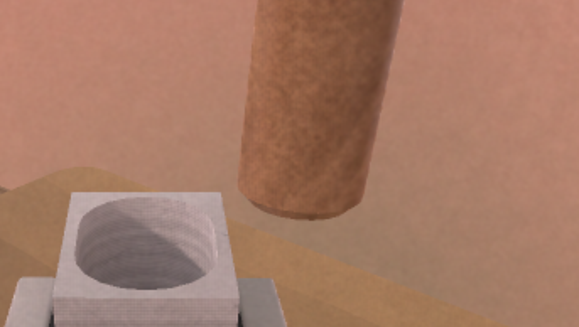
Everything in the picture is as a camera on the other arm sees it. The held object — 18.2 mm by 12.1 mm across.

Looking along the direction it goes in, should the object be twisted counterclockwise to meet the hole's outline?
Yes.
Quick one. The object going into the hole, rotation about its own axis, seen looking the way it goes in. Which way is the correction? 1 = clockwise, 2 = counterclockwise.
2
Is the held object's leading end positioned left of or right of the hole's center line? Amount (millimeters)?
15 mm right
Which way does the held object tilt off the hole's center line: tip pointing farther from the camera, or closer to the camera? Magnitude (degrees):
2° closer
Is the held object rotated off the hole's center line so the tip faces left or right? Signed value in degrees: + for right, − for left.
-2
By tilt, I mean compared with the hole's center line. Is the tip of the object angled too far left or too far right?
Too far left
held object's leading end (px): (299, 188)
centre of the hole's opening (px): (146, 238)
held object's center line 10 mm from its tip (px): (315, 84)
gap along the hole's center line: 6 mm
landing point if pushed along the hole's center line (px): (292, 241)
